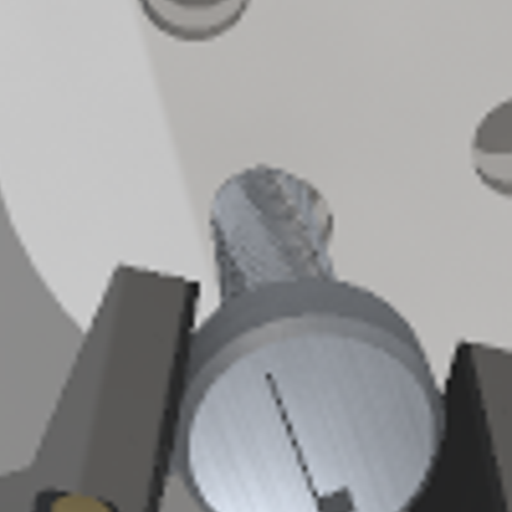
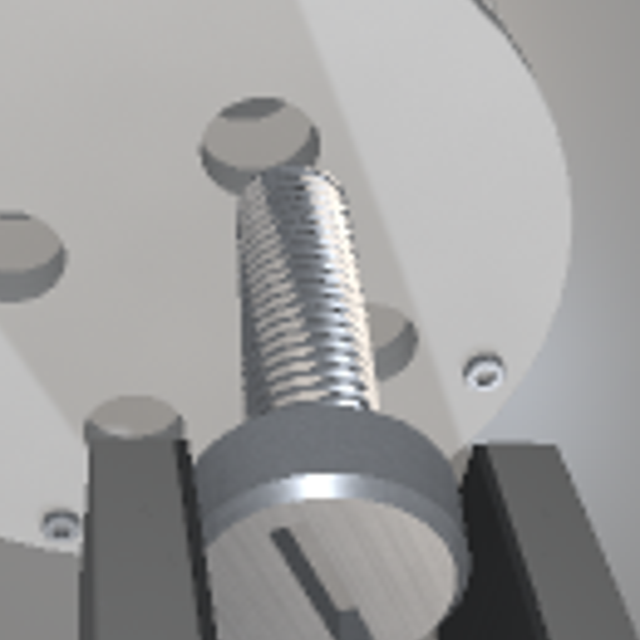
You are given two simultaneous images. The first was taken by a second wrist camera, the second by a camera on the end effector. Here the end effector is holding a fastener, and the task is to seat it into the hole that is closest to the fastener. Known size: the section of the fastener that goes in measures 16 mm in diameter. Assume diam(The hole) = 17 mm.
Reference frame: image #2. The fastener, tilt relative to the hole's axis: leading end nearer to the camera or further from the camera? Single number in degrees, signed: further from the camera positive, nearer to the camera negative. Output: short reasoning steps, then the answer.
If it were straight, the fastener would be seen about 35° from end-on
It's seen about 34° from end-on
Its tail end leans 35 - 34 = 1° nearer to the camera, so its leading end points further from the camera
Answer: 1
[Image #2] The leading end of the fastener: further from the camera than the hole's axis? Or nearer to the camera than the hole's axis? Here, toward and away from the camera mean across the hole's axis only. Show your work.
Image #2: leading end at (292,209), hole at (260,149)
Image #1: leading end at (261,213), hole at (279,225)
Let g be the gap along the axis, d the offset away from image #2's camera, and s the offset to the right in image #2
s ≈ 2.6 mm
In image #2 it looks 9.0 mm out along the axis: 0.54 g + 0.84 d - 0.01 s = 9.0
In image #1 it looks -2.0 mm out along the axis: 0.36 g - 0.93 d - 0.02 s = -2.0
Solving: g = 8.4 mm, d = 5.3 mm
Answer: further
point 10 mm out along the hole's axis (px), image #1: (281,249)
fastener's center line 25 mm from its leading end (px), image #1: (276,281)
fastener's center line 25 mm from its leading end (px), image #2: (303,321)
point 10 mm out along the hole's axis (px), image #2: (268,188)
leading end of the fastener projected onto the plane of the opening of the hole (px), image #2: (285,176)
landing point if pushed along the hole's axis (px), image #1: (260,194)
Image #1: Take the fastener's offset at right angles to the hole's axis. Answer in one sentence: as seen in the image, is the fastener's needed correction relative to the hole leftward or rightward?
Its needed correction is rightward.
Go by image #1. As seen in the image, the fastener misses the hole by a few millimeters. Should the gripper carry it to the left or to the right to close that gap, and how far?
To the right, 2.6 mm
